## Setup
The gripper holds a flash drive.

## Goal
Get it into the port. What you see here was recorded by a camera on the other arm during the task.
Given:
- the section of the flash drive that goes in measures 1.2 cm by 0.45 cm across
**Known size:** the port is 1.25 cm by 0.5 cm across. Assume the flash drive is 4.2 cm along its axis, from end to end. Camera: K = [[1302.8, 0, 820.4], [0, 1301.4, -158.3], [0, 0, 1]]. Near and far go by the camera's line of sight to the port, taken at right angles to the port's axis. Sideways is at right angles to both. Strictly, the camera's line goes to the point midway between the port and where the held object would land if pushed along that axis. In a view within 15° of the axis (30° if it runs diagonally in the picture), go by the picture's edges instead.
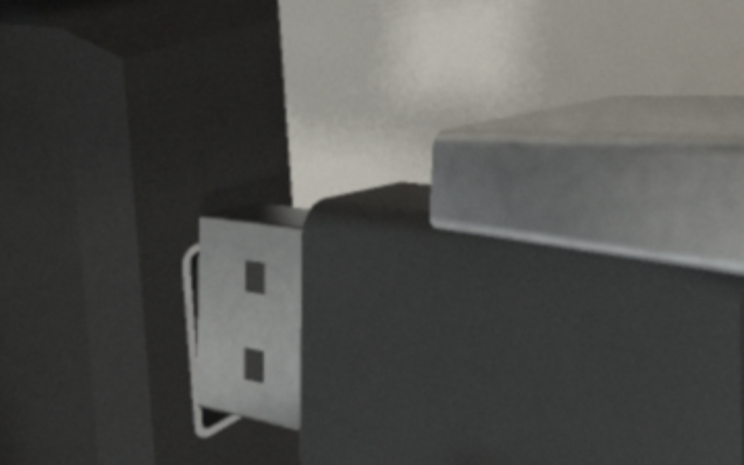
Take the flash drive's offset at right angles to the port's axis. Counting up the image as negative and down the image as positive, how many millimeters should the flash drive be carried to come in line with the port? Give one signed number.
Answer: +2 mm

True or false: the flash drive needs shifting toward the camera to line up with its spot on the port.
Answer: False

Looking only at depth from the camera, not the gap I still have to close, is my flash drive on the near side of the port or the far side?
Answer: It's on the near side.

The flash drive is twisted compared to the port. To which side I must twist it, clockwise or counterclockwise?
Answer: Counterclockwise

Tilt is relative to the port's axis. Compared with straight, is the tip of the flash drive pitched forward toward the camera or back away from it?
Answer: The tip is pitched back away from the camera.

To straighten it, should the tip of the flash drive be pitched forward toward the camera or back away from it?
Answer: The tip should be pitched forward toward the camera.

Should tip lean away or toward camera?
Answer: toward
